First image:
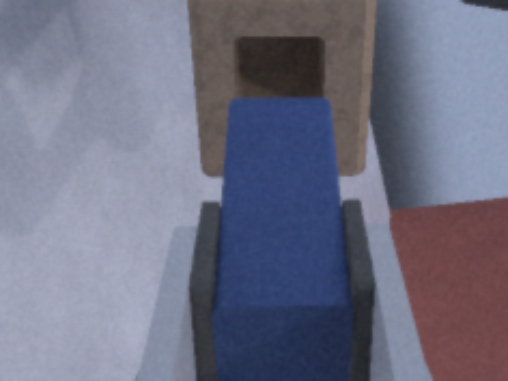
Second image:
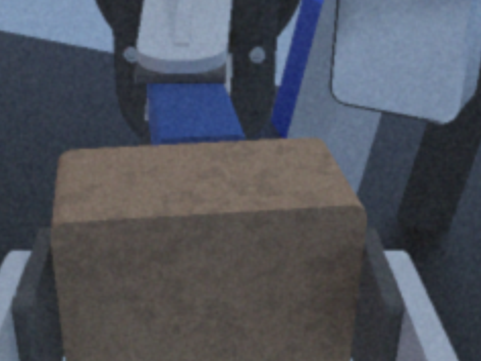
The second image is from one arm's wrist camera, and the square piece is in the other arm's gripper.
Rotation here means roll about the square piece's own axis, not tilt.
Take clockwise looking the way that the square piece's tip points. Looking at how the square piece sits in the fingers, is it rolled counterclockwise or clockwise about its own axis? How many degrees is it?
0°
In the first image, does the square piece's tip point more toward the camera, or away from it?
Away
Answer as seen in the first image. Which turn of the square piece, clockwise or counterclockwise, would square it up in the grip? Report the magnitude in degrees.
0°
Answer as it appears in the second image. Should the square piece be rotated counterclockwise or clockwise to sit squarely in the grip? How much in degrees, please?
0°
